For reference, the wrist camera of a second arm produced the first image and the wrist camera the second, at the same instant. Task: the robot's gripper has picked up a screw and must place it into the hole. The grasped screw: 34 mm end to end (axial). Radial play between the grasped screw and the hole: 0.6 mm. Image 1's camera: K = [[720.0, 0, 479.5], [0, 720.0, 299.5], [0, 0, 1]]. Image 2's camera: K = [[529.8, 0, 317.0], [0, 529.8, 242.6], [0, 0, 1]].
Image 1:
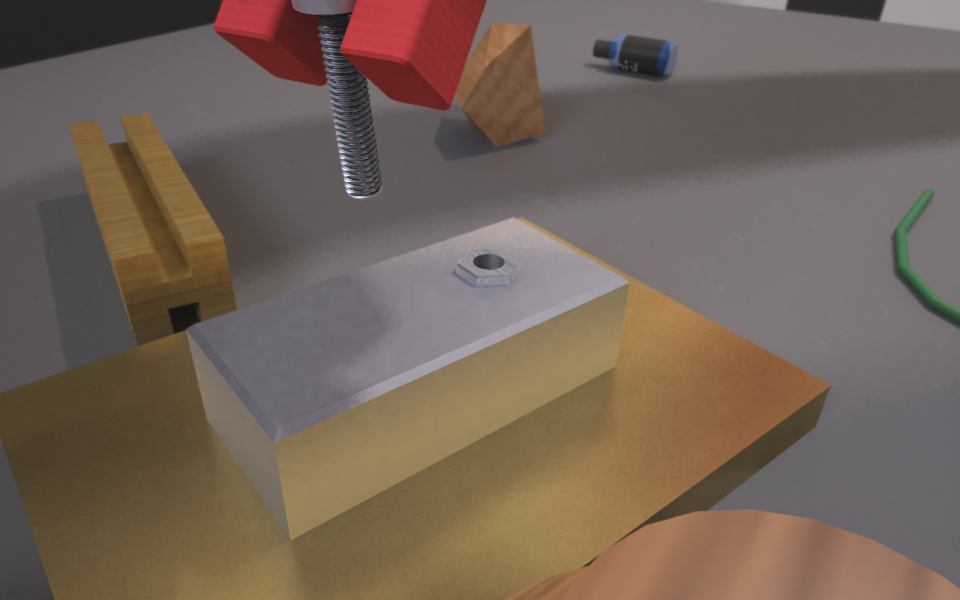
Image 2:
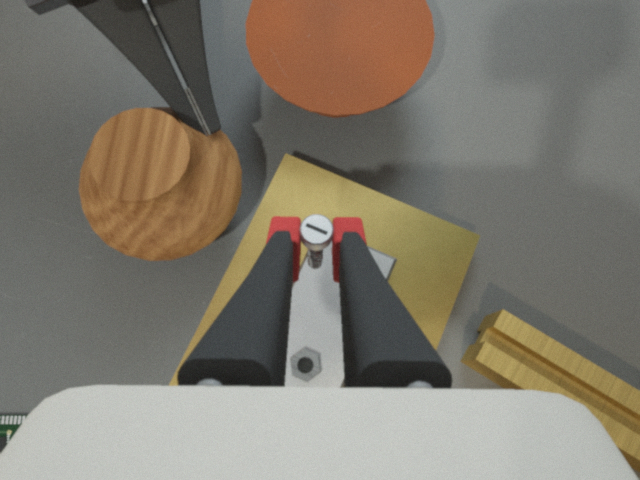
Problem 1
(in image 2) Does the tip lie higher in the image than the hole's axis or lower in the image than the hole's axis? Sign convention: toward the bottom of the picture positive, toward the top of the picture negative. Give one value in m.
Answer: -0.0386
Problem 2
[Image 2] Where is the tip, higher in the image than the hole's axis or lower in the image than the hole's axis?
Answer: Higher
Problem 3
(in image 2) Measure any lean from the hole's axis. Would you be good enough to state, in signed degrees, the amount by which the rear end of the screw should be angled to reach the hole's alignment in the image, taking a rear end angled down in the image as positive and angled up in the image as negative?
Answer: +6°
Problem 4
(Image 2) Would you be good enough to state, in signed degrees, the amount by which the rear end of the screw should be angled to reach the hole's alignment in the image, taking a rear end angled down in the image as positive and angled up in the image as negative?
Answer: +6°
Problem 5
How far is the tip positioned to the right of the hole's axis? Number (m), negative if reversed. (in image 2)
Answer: 0.0041
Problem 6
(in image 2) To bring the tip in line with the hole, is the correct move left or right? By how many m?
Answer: Left, 0.0041 m
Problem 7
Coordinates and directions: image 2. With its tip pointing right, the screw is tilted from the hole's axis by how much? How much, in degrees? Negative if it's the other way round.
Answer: -1
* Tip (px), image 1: (364, 190)
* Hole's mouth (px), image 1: (488, 261)
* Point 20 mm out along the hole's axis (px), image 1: (492, 177)
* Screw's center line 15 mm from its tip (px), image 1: (350, 101)
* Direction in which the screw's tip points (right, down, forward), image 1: [0.04, 0.79, 0.61]
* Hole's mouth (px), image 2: (305, 365)
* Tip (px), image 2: (314, 262)
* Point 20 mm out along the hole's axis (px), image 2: (304, 363)
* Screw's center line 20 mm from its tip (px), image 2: (315, 244)
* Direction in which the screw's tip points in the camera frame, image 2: [-0.02, 0.36, 0.93]
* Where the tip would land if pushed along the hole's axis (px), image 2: (314, 277)
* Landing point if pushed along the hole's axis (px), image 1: (374, 345)
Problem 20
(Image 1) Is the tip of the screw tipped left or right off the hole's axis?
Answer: Right
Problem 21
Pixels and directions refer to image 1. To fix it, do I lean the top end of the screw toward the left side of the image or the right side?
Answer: Right side
